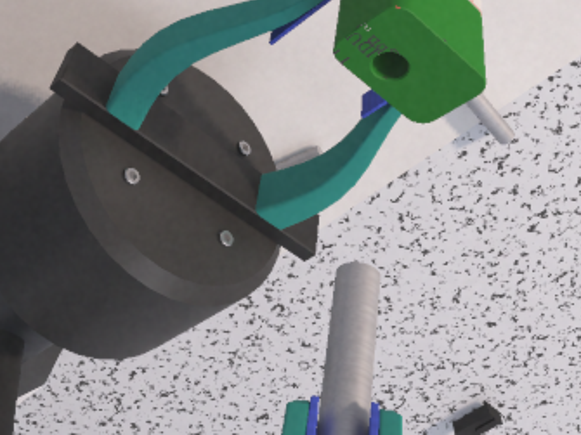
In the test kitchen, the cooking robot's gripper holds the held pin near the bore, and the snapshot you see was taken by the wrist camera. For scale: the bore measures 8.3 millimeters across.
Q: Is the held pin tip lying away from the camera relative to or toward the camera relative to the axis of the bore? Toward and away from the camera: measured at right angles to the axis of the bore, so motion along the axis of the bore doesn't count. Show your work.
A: Tip at (358, 274), bore at (390, 66)
Gap along the axis ≈ 57.7 mm
Pushed straight in, it lands at (376, 53)
Its miss has a component of 12.2 px toward the camera
Scale that way ≈ 3.32 px/mm
Offset = 12.2 / 3.32 = 3.7 mm
Final answer: toward

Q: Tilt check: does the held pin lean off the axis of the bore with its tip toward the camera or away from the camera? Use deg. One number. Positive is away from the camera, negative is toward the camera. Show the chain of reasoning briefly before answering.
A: Tip at (358, 274)
20 mm back along its center line: (346, 389)
If it were straight, that would be at (348, 386)
The difference has a component of 2.7 px away from the camera
At about 3.28 px/mm, that's 2.7 / 3.28 = 0.8 mm
Its tail end leans asin(0.8 / 20) = 2° that way, so its tip points toward the camera
Final answer: -2
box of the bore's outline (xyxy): [371, 53, 408, 80]
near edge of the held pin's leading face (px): (358, 262)
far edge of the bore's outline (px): (388, 80)
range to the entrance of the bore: 19.3 cm
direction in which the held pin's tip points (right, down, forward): [0.11, -0.66, 0.75]
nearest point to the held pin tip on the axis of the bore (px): (376, 288)
